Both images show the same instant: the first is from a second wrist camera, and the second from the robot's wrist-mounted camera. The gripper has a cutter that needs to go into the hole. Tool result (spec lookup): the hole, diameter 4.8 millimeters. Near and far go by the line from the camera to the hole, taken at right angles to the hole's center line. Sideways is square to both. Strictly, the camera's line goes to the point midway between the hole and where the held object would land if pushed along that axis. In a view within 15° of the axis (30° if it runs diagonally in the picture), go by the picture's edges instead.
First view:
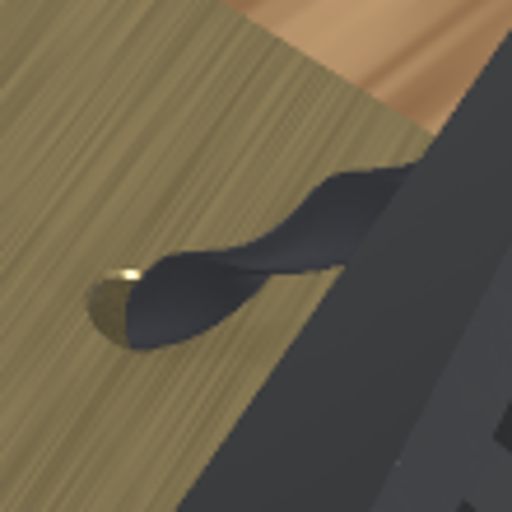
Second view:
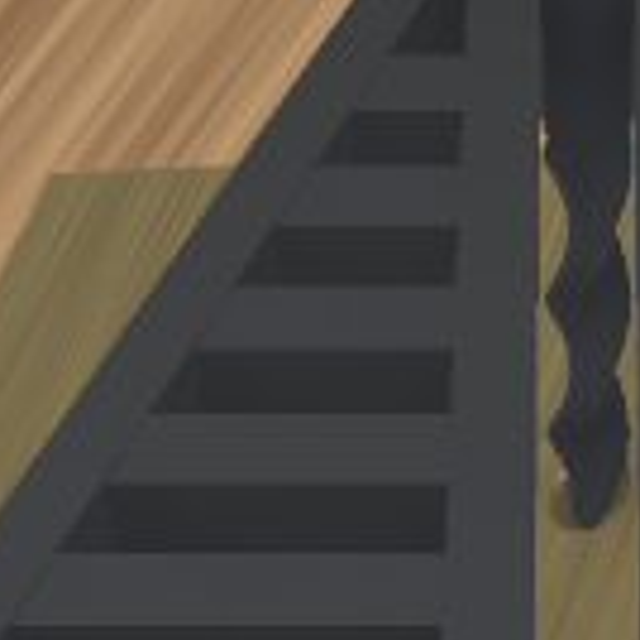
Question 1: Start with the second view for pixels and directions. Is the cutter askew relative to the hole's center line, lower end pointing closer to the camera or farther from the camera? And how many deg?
farther, 18°
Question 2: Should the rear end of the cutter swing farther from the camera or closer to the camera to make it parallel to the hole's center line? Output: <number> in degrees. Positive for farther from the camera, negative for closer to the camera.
+18
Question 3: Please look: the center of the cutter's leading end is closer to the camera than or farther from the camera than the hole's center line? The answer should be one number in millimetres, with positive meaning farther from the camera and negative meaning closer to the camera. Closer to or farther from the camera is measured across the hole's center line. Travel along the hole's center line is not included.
-0.8
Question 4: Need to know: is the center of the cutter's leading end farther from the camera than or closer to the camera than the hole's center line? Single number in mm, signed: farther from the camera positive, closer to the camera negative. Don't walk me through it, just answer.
-0.8
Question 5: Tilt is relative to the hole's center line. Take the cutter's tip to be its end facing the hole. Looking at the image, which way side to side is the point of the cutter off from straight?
Left
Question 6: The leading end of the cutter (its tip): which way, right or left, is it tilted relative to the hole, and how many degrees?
Left, 22°
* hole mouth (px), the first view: (132, 310)
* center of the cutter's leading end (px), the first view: (138, 316)
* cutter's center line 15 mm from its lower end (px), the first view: (361, 210)
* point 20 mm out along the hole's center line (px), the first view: (277, 68)
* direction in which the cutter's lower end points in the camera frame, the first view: [-0.82, 0.42, 0.39]
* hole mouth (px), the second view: (589, 490)
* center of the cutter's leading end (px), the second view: (587, 494)
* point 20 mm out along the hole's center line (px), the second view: (408, 269)
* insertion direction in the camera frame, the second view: [0.46, 0.69, 0.56]
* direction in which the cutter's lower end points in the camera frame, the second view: [0.00, 0.74, 0.67]
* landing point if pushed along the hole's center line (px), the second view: (592, 501)
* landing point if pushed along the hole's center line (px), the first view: (134, 323)
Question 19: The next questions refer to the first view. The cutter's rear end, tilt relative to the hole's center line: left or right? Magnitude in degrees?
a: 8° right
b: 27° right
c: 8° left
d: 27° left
b
